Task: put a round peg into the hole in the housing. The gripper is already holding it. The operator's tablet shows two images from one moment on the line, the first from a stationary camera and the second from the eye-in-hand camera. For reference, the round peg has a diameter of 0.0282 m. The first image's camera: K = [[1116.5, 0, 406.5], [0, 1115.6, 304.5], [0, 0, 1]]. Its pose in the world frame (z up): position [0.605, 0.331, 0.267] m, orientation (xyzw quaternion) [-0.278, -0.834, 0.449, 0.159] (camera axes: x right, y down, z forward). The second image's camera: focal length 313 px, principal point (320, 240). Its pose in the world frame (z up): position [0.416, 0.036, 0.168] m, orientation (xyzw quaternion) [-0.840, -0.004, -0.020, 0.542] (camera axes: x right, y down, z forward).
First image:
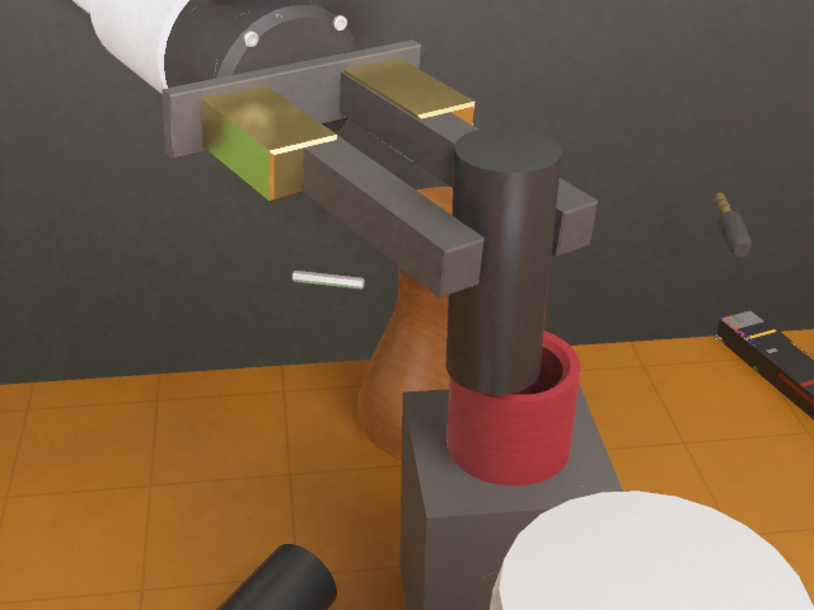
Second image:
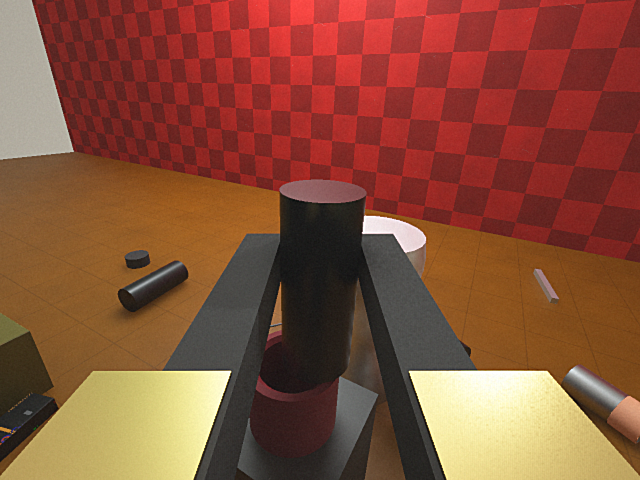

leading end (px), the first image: (492, 366)
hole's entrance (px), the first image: (515, 361)
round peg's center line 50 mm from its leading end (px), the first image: (503, 218)
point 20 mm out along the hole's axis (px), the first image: (519, 306)
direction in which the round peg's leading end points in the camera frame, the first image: [-0.01, 0.84, 0.55]
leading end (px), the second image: (315, 355)
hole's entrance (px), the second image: (293, 360)
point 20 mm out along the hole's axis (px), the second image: (293, 321)
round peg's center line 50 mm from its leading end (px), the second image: (320, 247)
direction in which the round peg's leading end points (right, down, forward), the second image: [-0.04, 0.91, 0.41]
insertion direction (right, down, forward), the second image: [-0.04, 0.91, 0.41]
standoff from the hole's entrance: 2.4 mm
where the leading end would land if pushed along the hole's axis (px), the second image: (315, 360)
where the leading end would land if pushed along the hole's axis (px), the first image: (492, 372)
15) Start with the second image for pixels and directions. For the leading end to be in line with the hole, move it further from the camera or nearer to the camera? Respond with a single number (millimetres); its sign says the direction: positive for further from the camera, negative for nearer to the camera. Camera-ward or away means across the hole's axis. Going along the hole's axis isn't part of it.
-0.1
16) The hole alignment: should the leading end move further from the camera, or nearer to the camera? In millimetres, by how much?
nearer, 0.1 mm
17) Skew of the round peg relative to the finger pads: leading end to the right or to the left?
left
